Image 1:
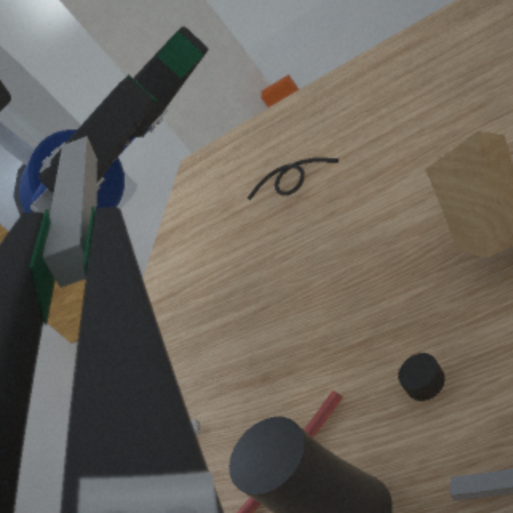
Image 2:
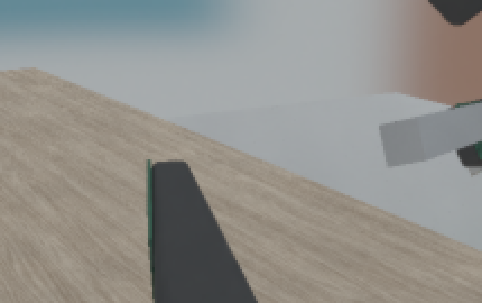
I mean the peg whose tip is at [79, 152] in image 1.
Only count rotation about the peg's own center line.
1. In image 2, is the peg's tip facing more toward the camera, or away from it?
Toward
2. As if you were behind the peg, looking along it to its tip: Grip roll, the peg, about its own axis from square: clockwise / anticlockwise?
Anticlockwise
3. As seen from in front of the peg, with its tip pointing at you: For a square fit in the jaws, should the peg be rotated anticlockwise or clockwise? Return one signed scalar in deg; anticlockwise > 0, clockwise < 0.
16
